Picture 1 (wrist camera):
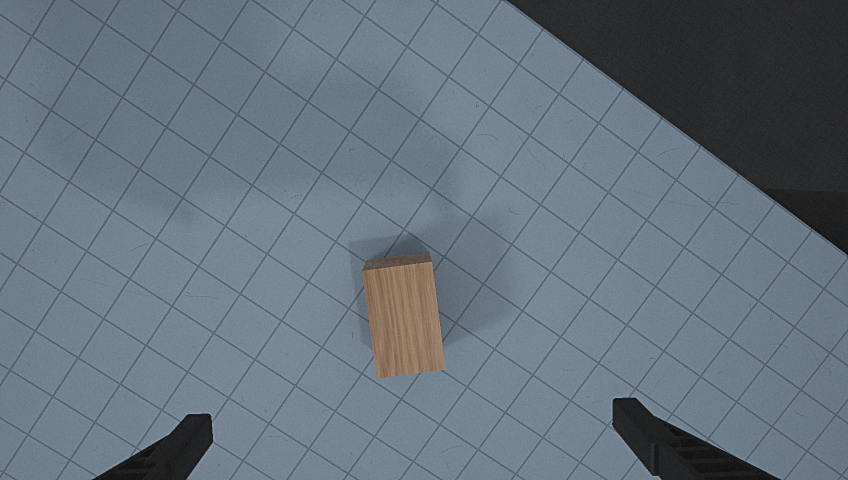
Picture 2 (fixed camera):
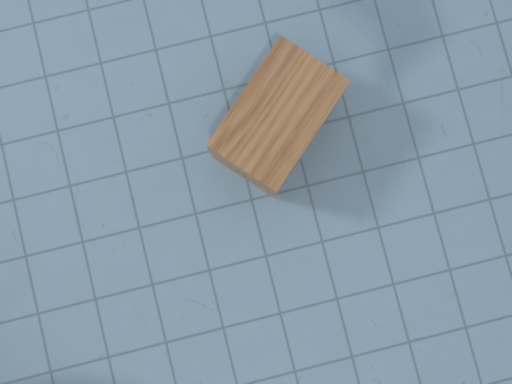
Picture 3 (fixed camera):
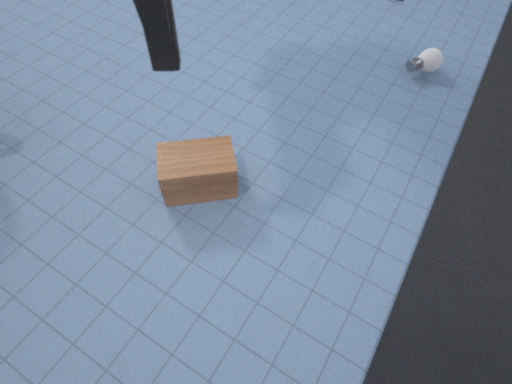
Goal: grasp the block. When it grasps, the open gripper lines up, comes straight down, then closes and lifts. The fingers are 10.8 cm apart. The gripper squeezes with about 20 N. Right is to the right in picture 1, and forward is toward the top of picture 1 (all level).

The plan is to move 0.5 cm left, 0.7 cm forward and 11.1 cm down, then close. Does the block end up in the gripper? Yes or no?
No

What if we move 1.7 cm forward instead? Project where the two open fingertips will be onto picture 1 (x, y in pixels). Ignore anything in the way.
[210, 366] and [614, 352]

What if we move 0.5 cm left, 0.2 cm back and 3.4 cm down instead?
[231, 386] and [558, 374]

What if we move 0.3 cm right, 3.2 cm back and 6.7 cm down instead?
[280, 431] and [555, 420]

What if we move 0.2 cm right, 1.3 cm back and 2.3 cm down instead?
[247, 435] and [591, 421]
